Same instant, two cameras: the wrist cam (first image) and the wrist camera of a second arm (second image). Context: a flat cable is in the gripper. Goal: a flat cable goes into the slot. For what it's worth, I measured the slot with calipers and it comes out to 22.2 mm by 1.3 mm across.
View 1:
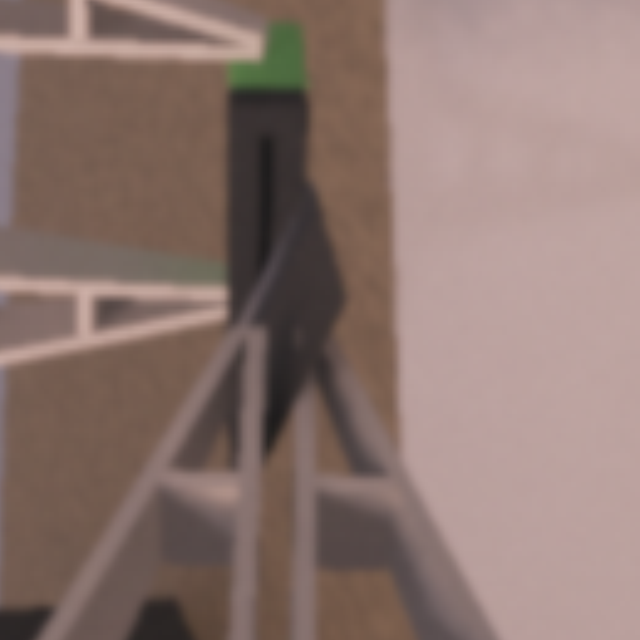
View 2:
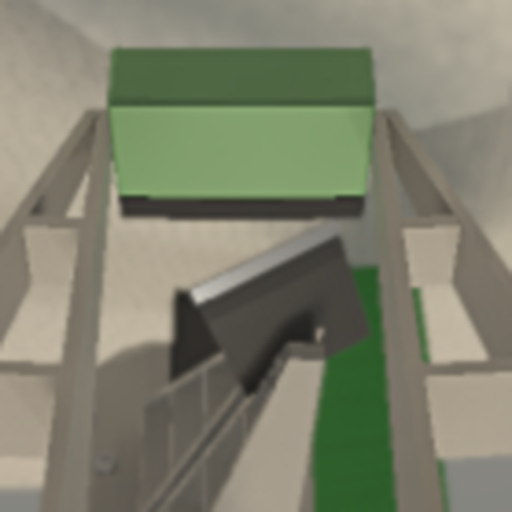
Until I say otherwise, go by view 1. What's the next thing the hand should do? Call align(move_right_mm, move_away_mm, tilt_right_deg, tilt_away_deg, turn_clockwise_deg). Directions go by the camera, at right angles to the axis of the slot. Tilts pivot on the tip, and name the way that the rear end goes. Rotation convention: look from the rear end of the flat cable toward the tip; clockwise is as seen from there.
align(0.0, 2.7, -2, 12, -24)

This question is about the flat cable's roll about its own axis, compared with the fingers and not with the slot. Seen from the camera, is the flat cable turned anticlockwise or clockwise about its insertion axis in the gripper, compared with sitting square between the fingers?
Clockwise

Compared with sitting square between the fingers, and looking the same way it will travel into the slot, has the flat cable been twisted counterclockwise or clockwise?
clockwise

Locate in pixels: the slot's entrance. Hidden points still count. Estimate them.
x=266, y=229

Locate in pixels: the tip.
x=267, y=272

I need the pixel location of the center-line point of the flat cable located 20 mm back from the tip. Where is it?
x=278, y=340

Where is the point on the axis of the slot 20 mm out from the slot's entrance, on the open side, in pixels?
x=268, y=324

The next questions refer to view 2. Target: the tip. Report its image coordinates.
x=262, y=253

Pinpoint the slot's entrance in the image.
x=241, y=193

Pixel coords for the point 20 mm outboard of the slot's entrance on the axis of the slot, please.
x=241, y=274

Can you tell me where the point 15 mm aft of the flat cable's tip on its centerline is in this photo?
x=283, y=303

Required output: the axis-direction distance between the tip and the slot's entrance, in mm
14.3

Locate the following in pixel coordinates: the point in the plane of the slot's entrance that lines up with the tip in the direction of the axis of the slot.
x=263, y=194

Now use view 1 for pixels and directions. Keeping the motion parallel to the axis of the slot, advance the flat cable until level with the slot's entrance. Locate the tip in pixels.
x=265, y=207

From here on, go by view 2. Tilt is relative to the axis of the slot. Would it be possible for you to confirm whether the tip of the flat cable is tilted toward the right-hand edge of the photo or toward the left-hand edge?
It is tilted toward the left-hand edge.

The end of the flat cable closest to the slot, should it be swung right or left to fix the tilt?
It should be swung right.
